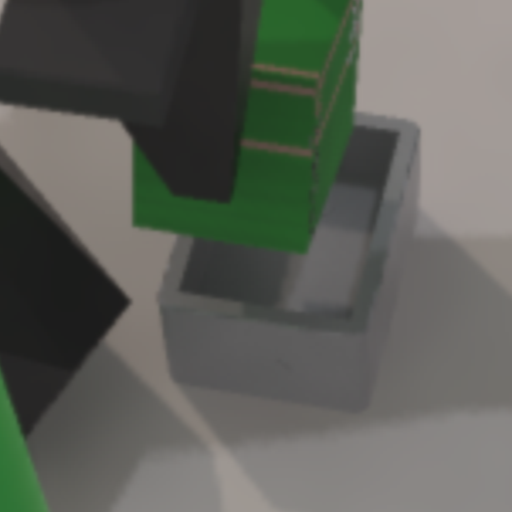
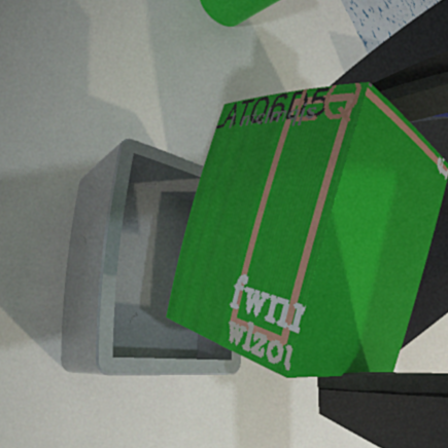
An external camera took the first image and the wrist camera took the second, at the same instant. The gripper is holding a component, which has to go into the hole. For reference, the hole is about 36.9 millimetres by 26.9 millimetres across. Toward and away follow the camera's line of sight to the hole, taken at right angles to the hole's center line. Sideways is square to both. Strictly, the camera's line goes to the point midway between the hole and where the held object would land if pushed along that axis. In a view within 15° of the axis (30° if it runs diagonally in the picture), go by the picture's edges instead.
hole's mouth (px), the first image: (290, 210)
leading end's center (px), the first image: (246, 174)
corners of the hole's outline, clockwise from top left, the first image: (234, 105), (400, 131), (350, 320), (177, 291)
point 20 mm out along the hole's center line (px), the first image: (285, 123)
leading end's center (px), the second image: (251, 225)
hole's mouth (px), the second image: (182, 260)
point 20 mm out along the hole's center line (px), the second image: (255, 239)
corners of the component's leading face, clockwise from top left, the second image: (224, 103), (322, 158), (276, 326), (165, 317)
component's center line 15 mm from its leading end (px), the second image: (313, 235)
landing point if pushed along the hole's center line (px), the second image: (204, 240)
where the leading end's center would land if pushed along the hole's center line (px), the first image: (251, 231)
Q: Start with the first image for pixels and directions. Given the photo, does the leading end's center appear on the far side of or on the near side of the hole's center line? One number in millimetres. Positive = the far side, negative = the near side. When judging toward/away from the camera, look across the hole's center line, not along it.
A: -3.6
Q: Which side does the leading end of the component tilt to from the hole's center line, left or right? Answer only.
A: left
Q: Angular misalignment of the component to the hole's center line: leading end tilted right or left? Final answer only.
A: left
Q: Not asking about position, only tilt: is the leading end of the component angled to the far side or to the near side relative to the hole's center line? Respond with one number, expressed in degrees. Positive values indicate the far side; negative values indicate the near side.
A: -18
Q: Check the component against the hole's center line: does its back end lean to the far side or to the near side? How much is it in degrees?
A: far side, 18°
